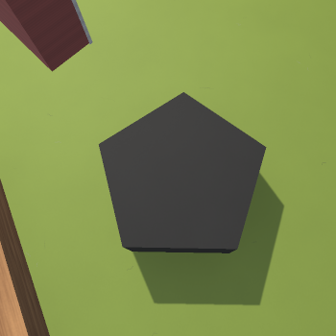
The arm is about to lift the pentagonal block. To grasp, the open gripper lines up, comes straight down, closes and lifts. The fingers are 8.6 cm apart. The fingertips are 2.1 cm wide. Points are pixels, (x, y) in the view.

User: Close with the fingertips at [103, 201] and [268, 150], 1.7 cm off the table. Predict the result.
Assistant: It's held firmly, and lifts cleanly.
